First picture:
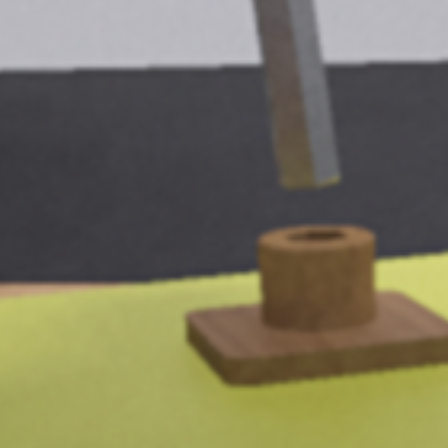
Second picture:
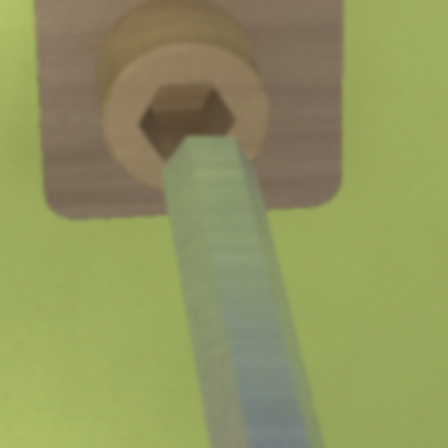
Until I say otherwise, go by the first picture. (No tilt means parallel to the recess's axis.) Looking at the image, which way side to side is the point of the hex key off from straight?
Right
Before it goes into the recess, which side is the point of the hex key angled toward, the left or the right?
It's angled toward the right.
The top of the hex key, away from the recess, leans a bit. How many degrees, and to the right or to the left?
6° to the left
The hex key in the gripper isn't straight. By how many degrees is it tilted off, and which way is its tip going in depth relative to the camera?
2°, tip away from the camera
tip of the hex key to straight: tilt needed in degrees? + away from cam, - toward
-2°
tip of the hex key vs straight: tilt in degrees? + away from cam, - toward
+2°
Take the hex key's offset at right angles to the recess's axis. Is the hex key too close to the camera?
Yes.
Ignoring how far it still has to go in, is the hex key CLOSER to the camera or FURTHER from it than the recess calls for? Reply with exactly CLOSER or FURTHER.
CLOSER
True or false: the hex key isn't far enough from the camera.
True
